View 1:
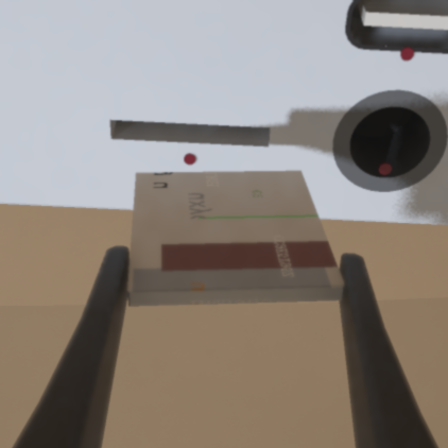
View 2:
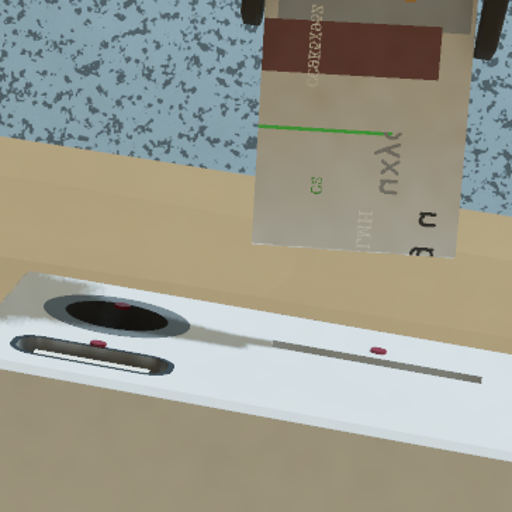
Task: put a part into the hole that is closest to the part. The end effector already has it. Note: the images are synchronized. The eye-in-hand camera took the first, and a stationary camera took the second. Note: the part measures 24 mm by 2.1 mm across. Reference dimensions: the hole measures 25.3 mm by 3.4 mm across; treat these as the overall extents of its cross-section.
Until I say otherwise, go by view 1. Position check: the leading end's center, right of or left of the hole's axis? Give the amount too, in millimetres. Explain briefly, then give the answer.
Leading end at (219, 177), hole at (190, 133)
Gap along the axis ≈ 13.3 mm
Pushed straight in, it lands at (221, 134)
Its miss has a component of 31.8 px right
Scale that way ≈ 6.3 px/mm
Offset = 31.8 / 6.3 = 5.0 mm
Final answer: Right, 5.0 mm
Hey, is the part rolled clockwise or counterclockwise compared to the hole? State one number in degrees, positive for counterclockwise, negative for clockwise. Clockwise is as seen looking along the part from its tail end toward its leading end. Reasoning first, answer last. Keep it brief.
Across its leading end, its midline runs from (136, 178) to (300, 176)
Matched to the hole, that would run from (136, 177) to (300, 178)
So it's rolled about 1° counterclockwise
Final answer: 1
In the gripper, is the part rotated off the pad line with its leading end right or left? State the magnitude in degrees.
Left, 6 degrees
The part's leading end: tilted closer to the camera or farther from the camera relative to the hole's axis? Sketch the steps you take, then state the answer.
If it were straight, the part would be seen about 31° from end-on
It's seen about 24° from end-on
Its tail end leans 31 - 24 = 7° closer to the camera, so its leading end points farther from the camera
Final answer: Farther
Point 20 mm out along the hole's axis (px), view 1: (180, 201)
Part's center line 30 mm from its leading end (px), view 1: (235, 286)
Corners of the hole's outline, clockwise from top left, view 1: (109, 119), (270, 127), (268, 147), (110, 139)
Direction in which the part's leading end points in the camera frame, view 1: [-0.08, -0.53, 0.84]
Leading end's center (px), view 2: (353, 248)
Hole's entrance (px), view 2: (376, 361)
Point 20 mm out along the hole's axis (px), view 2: (405, 201)
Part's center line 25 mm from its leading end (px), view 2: (367, 45)
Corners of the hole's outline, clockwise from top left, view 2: (273, 339), (482, 376), (481, 384), (270, 346)
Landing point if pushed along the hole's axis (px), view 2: (334, 354)
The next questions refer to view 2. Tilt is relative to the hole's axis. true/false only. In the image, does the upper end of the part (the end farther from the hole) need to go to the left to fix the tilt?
false
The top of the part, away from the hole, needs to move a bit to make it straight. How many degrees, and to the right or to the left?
5° to the right
